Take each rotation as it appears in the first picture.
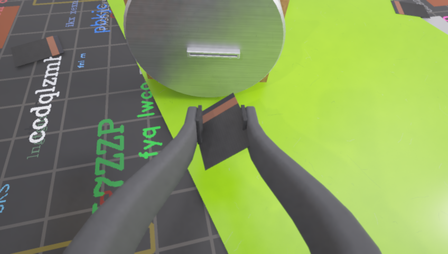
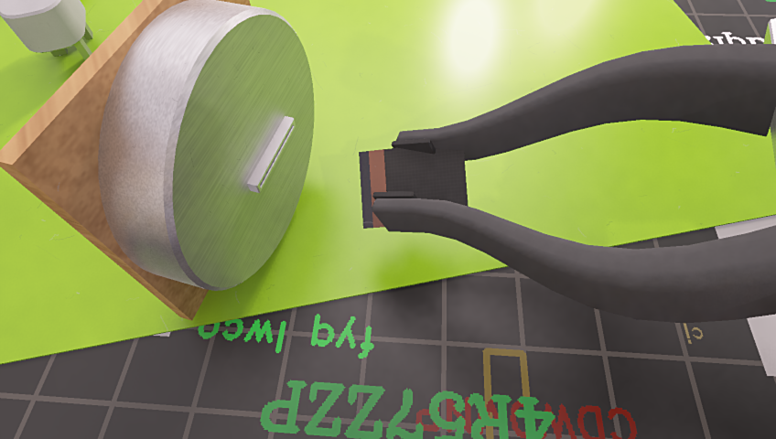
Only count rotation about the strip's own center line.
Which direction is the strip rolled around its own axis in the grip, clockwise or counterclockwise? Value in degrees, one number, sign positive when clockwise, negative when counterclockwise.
-28.3

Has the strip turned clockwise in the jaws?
No
